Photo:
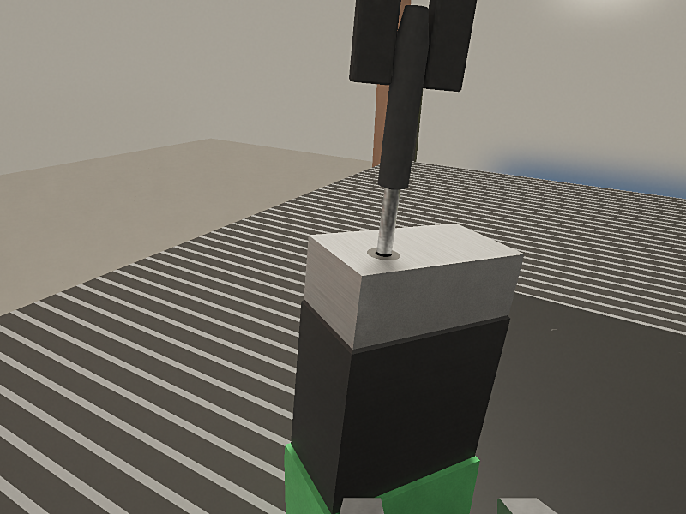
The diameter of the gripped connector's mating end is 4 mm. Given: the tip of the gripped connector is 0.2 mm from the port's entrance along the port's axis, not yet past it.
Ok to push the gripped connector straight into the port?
Yes. It's lined up and straight, so guide it straight in.

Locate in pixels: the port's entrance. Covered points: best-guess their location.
[383, 254]

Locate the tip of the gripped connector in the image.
[383, 253]

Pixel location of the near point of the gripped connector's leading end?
[383, 255]

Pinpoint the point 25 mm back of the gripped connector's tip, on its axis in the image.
[396, 156]

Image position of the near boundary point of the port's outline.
[383, 256]

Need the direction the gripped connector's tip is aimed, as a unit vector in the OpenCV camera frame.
[-0.09, 0.92, 0.37]

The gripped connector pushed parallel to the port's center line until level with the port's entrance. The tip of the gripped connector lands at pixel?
[383, 254]

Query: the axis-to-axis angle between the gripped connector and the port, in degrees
1°
